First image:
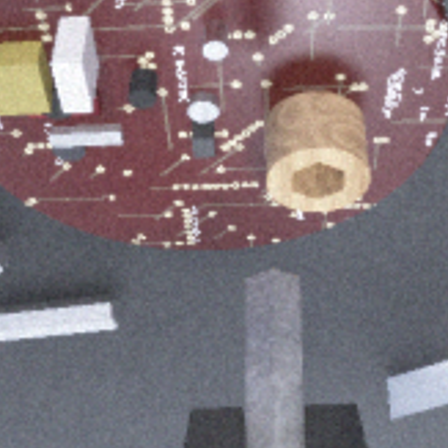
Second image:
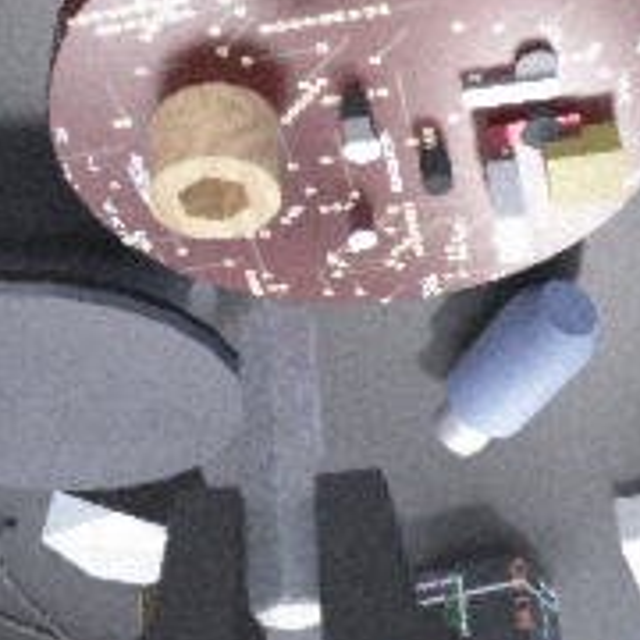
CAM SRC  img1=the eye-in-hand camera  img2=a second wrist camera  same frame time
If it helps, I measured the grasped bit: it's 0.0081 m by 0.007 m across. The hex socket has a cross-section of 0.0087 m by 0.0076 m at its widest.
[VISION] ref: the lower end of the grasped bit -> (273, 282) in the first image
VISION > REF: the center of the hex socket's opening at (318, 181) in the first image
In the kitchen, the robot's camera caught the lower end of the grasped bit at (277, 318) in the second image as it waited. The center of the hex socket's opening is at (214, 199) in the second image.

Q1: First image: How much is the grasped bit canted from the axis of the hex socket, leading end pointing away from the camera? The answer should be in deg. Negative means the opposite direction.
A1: 0
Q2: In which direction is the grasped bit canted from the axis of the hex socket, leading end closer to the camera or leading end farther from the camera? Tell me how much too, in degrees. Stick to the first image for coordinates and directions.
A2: 0°
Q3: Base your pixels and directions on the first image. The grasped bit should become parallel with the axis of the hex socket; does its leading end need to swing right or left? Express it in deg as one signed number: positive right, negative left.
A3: -1
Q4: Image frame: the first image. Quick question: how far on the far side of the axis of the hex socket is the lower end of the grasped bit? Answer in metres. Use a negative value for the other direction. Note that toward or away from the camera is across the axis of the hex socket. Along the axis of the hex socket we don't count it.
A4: -0.0001
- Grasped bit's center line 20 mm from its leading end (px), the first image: (274, 420)
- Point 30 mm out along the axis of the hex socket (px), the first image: (330, 369)
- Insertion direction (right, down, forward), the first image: [-0.06, -0.85, 0.53]
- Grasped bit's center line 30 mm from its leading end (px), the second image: (291, 596)
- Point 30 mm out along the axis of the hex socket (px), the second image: (212, 442)
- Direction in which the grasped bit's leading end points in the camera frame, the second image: [-0.07, -0.85, 0.53]
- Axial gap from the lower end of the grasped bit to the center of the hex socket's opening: 0.0168 m
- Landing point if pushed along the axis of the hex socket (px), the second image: (274, 189)
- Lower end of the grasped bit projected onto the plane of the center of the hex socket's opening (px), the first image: (270, 183)
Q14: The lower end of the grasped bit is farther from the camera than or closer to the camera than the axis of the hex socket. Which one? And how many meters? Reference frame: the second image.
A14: Closer, 0.0018 m
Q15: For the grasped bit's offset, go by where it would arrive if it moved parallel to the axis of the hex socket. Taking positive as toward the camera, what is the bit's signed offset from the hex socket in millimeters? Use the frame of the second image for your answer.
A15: +1.8 mm
